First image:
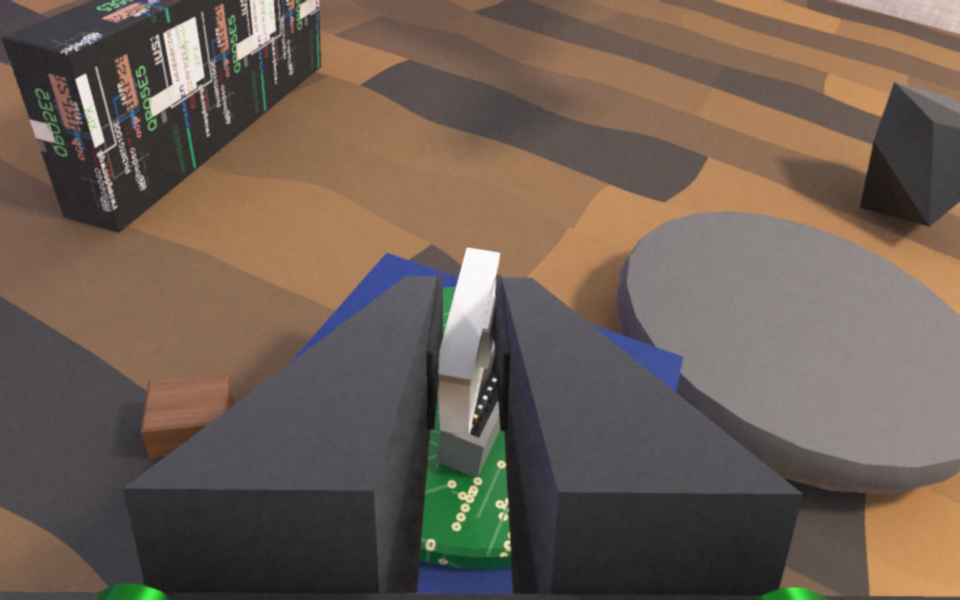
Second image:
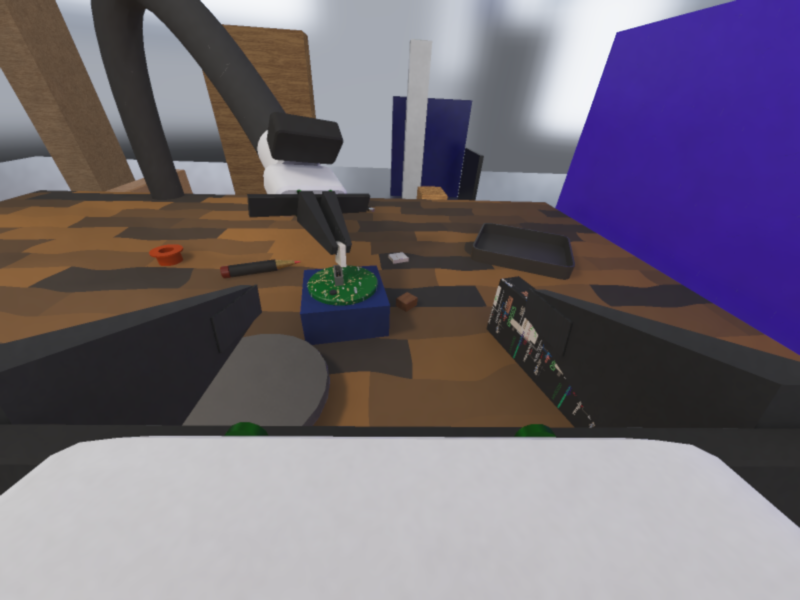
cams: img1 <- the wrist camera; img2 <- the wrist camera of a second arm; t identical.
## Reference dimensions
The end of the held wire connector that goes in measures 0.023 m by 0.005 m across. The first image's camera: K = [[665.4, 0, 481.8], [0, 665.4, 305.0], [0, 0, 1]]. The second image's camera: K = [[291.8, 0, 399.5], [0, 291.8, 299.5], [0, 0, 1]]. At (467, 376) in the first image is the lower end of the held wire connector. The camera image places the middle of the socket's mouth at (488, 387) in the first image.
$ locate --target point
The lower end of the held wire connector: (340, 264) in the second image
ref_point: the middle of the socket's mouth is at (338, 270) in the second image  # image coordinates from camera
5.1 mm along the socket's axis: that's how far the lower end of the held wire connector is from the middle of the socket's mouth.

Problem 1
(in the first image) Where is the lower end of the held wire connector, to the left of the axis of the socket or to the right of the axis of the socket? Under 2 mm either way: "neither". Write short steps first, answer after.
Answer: Bottom at (467, 376), socket at (488, 387)
Gap along the axis ≈ 5.1 mm
Pushed straight in, it lands at (464, 394)
Its miss has a component of 22.1 px left
Scale that way ≈ 5.34 px/mm
Offset = 22.1 / 5.34 = 4.1 mm
Answer: Left

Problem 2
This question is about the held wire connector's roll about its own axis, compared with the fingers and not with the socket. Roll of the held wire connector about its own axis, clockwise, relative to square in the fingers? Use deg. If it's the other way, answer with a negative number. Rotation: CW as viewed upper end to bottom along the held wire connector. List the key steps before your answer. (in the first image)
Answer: Across its bottom, its midline runs from (454, 373) to (481, 378)
Square in the fingers, that would run from (454, 376) to (481, 376)
So it's rolled about 11° clockwise
Answer: 11

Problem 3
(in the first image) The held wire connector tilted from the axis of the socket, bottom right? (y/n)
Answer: Yes

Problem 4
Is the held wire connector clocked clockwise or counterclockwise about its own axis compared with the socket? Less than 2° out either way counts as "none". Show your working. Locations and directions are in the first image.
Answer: Across its bottom, its midline runs from (454, 373) to (481, 378)
Matched to the socket, that would run from (455, 371) to (480, 381)
So it's rolled about 12° counterclockwise
Answer: Counterclockwise

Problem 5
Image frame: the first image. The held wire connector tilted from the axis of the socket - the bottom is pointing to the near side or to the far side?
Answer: Far side

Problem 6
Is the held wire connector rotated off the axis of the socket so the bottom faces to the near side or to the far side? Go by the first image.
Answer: Far side

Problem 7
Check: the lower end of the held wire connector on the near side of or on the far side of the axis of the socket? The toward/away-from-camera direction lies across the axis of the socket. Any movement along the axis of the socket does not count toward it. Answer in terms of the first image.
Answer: Near side
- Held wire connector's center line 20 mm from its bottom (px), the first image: (468, 312)
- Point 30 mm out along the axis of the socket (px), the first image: (513, 263)
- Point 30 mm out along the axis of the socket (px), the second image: (335, 242)
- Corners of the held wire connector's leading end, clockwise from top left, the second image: (335, 262), (340, 261), (346, 266), (341, 267)
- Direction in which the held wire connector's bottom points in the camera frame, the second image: [-0.01, 0.93, 0.36]
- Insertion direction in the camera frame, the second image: [-0.05, 0.82, 0.57]
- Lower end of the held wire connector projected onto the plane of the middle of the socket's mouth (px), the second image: (341, 268)
